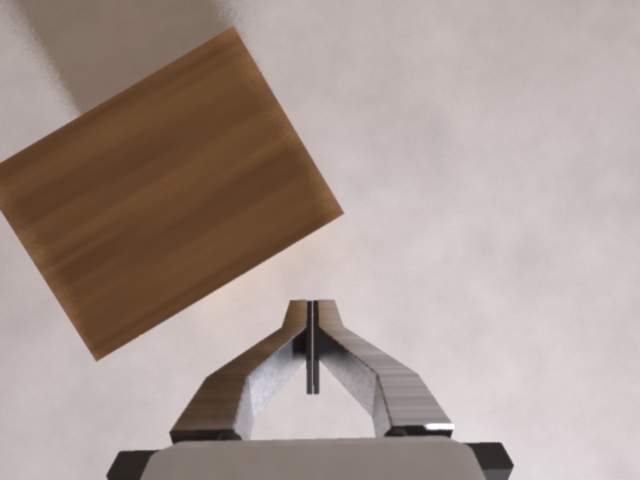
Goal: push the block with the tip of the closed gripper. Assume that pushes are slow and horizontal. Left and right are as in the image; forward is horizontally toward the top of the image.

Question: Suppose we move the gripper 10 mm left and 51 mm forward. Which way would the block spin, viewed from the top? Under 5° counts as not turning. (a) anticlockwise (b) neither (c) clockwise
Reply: a
